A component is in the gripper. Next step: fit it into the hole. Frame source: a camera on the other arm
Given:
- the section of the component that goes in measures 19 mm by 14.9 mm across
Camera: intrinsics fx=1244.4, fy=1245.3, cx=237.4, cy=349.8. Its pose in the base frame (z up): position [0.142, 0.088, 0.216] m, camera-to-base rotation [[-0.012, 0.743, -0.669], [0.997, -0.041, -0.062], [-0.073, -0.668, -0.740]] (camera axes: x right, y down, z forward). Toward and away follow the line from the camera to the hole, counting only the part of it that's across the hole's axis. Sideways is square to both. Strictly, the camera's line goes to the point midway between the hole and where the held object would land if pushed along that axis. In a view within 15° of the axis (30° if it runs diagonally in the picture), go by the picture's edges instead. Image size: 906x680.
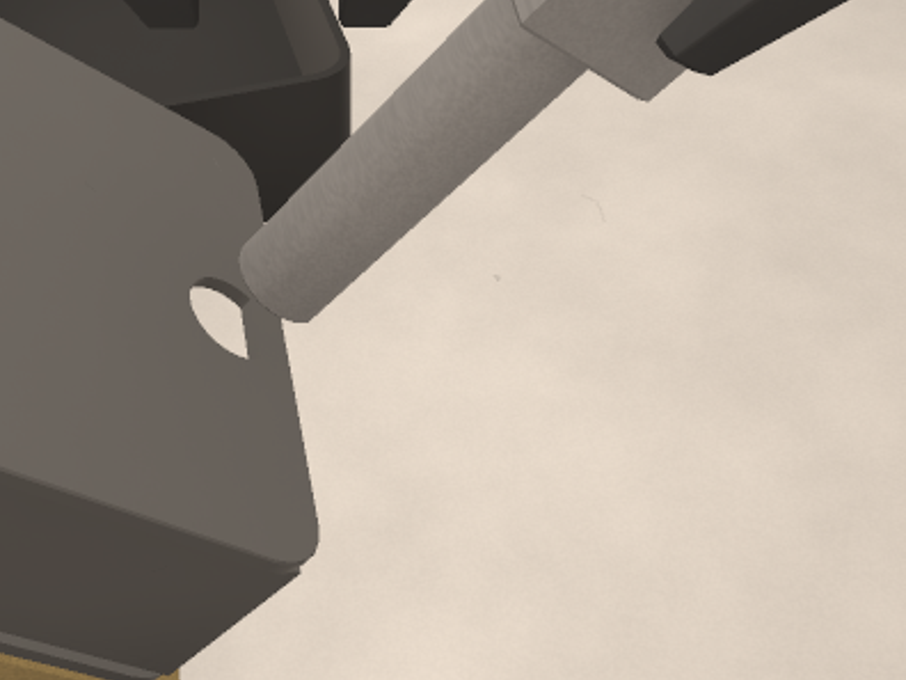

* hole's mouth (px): [231, 317]
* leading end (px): [277, 284]
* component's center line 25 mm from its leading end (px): [362, 202]
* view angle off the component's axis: 55°
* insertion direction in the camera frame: [-0.60, 0.59, 0.54]
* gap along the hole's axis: 12 mm
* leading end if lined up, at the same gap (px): [269, 279]
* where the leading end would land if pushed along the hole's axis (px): [239, 322]
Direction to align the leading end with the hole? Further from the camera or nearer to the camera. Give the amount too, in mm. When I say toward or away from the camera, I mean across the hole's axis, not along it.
1 mm nearer
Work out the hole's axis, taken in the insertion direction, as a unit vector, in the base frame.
[0.08, -0.66, -0.75]
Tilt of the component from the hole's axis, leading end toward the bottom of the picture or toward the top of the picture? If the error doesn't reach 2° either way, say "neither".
neither
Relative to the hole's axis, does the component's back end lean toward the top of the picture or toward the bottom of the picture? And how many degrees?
1° down
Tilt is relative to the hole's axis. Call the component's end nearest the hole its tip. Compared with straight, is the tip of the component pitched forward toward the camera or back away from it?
The tip is pitched back away from the camera.
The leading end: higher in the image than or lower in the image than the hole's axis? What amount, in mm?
2 mm lower
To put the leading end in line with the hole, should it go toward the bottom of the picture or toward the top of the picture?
up
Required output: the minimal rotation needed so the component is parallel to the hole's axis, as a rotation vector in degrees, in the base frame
[-2, -4, 3]
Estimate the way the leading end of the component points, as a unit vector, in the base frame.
[-0.01, -0.63, -0.78]
